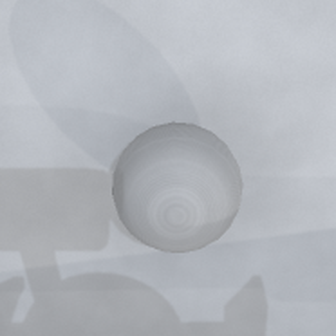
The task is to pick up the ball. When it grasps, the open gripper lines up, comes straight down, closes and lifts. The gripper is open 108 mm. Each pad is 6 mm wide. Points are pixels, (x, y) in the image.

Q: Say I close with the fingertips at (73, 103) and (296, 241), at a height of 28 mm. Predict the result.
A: It's held firmly, and lifts cleanly.
